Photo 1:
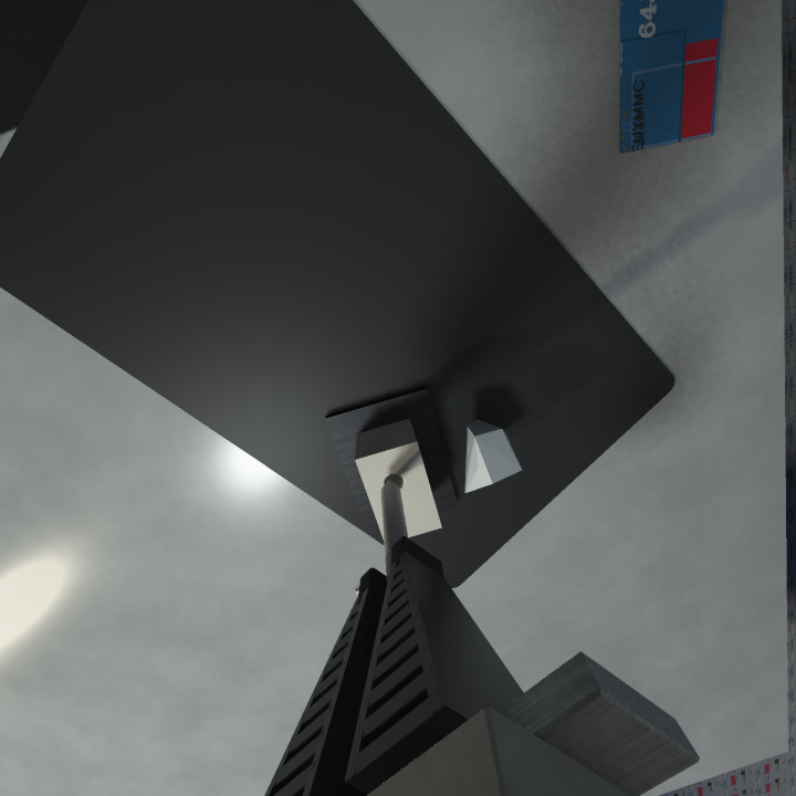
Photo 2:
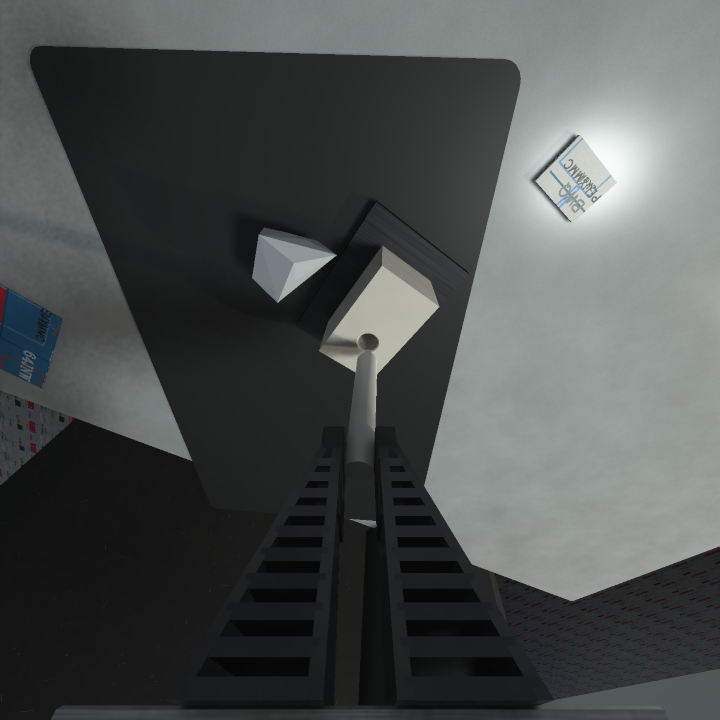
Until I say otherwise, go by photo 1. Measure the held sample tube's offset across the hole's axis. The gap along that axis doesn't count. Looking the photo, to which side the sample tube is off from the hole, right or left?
Left
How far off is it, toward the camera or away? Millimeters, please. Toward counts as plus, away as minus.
+2.5 mm
